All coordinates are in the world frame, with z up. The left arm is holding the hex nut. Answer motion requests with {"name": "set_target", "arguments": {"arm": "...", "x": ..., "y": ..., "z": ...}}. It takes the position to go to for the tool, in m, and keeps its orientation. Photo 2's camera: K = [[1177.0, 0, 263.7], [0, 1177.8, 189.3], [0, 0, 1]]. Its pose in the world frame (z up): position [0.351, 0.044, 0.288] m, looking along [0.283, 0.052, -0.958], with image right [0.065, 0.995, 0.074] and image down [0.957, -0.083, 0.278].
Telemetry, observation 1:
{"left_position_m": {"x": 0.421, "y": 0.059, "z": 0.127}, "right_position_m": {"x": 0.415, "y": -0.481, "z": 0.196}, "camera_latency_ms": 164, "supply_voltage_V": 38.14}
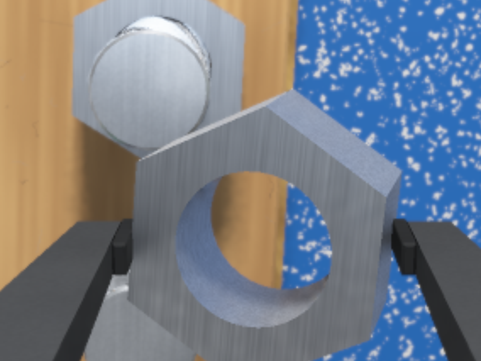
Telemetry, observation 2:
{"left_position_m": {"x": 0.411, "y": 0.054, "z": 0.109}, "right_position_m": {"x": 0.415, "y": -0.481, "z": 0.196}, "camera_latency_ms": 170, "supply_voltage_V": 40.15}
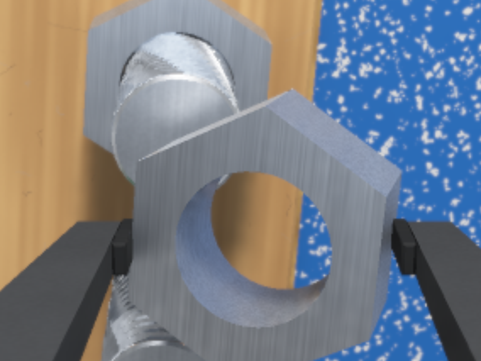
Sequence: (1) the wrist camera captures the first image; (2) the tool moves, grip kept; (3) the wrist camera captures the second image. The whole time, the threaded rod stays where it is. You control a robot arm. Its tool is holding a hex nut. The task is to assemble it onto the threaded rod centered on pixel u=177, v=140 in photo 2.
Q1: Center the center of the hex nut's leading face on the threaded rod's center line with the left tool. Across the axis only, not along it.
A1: {"name": "set_target", "arguments": {"arm": "left", "x": 0.399, "y": 0.038, "z": 0.109}}

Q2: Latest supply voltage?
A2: 40.15 V

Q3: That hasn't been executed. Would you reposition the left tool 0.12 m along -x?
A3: {"name": "set_target", "arguments": {"arm": "left", "x": 0.291, "y": 0.054, "z": 0.109}}
